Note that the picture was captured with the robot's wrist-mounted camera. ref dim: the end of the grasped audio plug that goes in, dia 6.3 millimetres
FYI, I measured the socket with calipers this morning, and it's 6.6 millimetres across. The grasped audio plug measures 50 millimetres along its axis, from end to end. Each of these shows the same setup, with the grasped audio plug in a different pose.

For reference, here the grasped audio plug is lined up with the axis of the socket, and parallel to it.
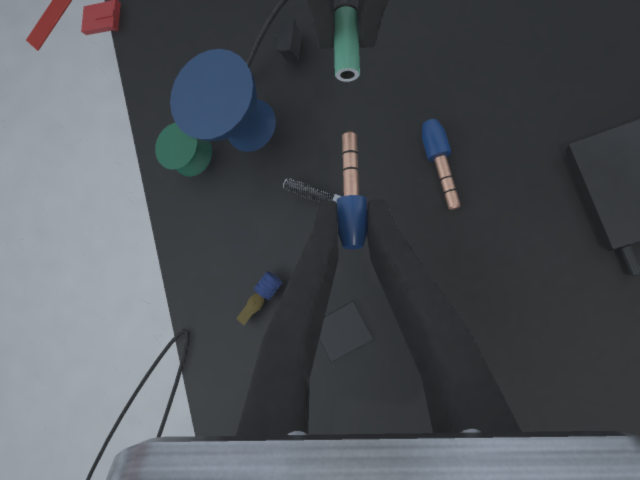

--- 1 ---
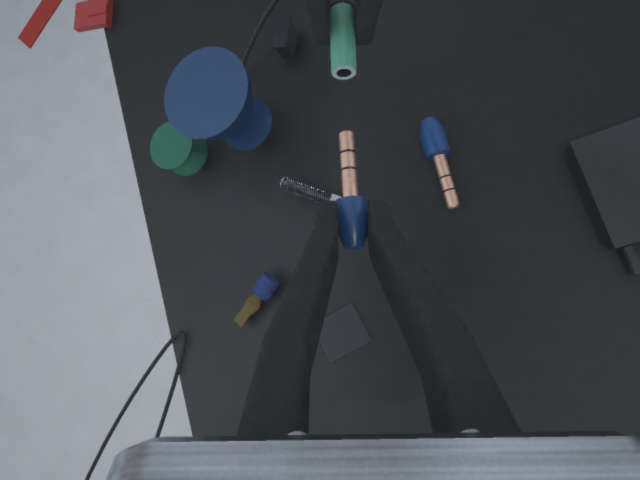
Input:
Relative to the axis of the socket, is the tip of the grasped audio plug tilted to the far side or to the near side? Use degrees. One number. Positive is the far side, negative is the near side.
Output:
-3

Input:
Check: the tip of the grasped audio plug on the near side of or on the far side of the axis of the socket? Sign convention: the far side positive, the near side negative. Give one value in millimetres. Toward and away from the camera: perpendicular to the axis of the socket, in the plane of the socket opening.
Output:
+1.5

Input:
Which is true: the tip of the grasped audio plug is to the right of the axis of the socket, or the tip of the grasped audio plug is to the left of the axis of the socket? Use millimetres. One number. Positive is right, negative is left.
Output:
0.0

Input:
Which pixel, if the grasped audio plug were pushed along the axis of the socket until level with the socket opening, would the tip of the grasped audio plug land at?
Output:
[343, 75]

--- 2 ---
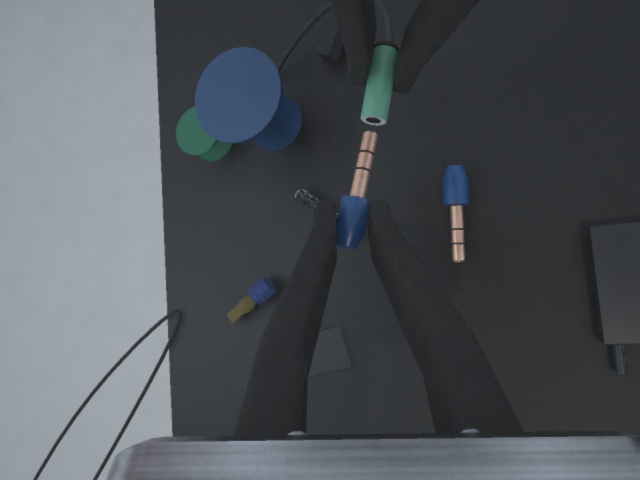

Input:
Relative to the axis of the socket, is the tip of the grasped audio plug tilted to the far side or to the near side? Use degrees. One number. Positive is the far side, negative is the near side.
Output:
+2

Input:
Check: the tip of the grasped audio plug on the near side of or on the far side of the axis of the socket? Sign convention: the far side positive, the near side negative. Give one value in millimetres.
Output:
+0.1

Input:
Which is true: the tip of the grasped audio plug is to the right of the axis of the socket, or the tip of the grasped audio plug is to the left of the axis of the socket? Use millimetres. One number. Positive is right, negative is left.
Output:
-0.1

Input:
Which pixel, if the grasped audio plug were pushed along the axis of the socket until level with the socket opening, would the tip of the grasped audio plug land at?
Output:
[373, 120]

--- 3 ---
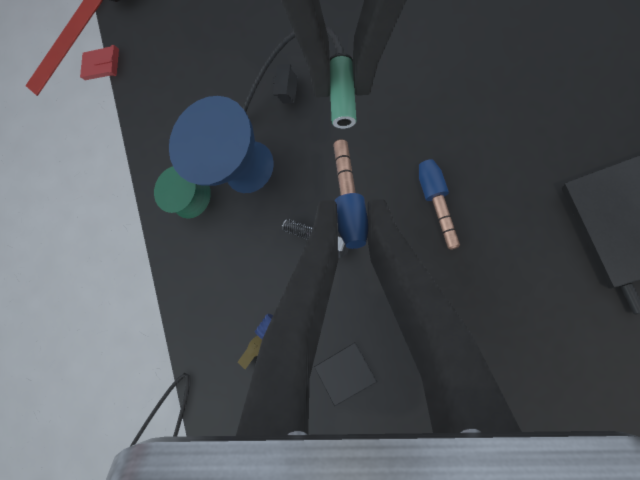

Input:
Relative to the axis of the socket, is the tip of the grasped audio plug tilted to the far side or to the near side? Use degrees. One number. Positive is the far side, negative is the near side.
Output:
+8

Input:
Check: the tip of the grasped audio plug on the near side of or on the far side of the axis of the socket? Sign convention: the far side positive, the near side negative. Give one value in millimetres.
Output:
0.0

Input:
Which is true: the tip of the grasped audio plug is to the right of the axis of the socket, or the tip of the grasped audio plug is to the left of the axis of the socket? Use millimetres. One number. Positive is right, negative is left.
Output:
-2.3

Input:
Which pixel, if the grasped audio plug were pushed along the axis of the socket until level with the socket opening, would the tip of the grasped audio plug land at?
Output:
[339, 122]

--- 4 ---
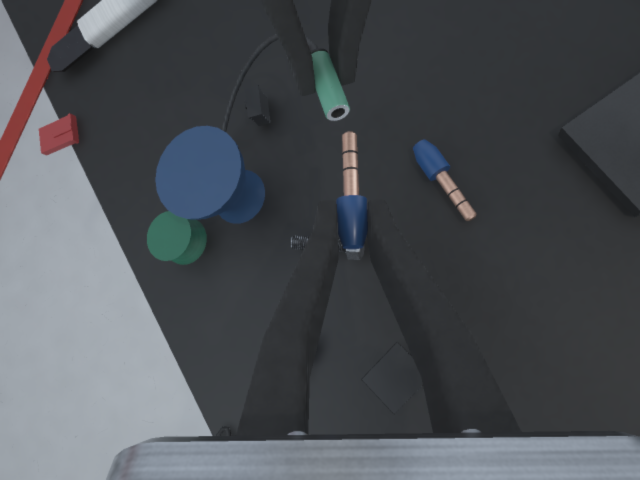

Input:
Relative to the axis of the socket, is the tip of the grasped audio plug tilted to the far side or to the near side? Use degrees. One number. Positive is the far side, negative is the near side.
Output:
-5

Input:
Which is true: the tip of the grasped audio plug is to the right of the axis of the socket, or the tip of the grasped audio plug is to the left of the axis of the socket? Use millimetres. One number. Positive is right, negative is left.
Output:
+1.4

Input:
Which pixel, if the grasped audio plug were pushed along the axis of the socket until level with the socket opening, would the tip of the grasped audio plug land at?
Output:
[341, 112]

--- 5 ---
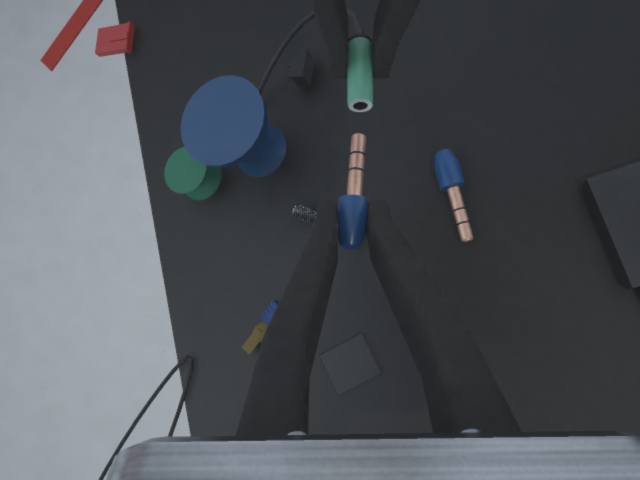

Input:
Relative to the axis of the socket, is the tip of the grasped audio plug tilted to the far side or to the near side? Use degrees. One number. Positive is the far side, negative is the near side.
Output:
0

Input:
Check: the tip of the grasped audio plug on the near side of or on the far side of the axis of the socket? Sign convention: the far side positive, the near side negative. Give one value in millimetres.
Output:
+1.4

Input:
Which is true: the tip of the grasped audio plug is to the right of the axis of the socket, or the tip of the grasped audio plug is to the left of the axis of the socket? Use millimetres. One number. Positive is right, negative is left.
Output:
-0.8

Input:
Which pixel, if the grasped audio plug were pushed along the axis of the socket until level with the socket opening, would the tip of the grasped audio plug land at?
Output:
[358, 107]
